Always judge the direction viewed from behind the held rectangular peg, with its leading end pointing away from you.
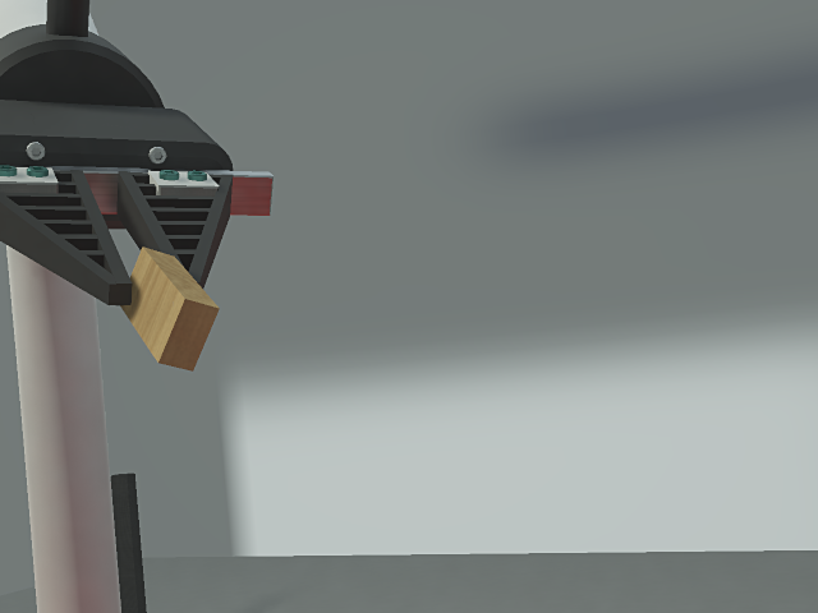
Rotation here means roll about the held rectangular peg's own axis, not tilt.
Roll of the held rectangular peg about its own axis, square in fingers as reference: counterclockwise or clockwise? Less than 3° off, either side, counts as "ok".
counterclockwise
